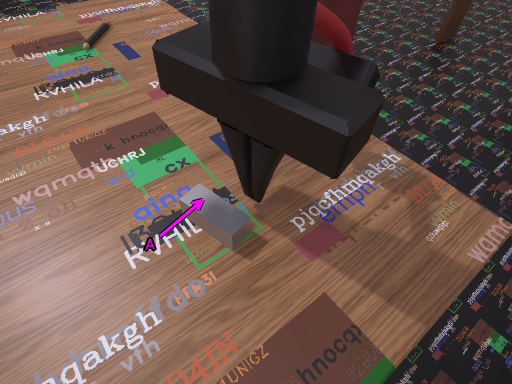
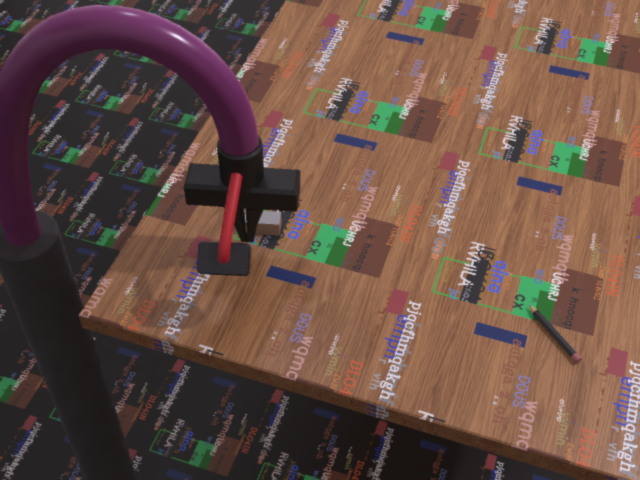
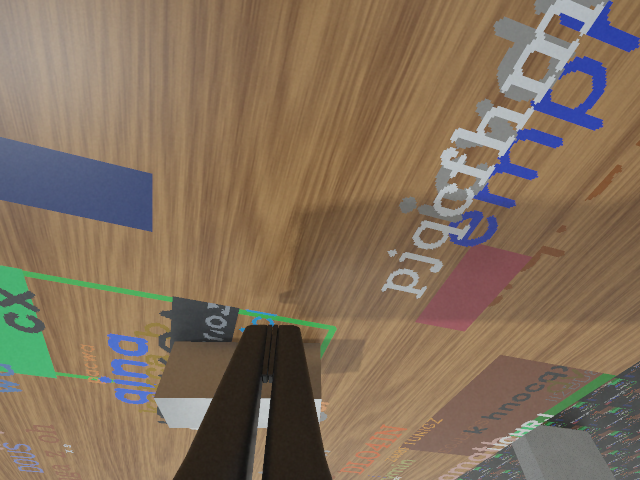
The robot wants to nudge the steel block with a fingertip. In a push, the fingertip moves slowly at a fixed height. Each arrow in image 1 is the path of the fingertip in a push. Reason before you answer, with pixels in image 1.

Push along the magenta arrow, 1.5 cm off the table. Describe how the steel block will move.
Center of mass: (215, 216)
Path: (160, 235) to (201, 200)
Looking along the push, its line passes 1.7 cm left of the center of mass.
Pushing on the left turns it clockwise.
Answer: It slides, and turns clockwise by about 30° (seen from above).
